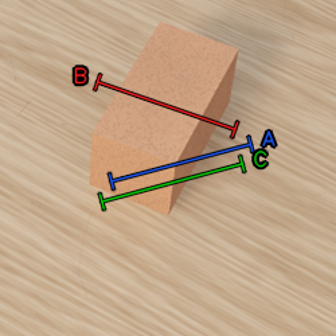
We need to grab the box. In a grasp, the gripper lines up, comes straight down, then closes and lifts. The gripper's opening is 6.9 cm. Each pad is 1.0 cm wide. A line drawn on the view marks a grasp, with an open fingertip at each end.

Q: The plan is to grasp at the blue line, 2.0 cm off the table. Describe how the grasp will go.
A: It slips out as the fingers close.
